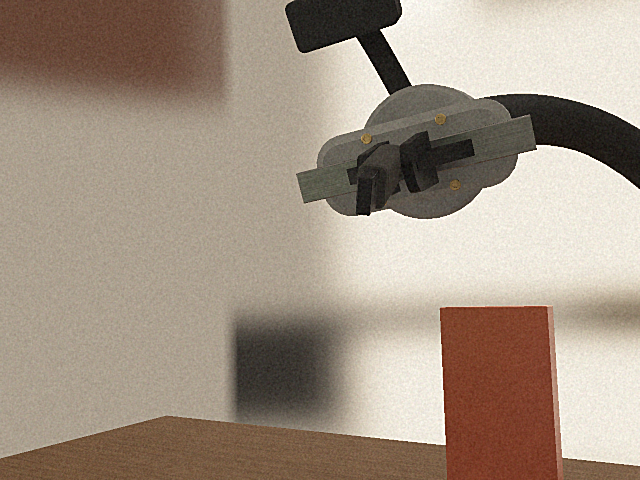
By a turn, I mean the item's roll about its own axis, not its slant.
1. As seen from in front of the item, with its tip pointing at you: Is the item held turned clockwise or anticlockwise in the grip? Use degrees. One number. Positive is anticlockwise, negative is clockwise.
-20
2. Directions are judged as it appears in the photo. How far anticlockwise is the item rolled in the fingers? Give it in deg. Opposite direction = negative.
-20
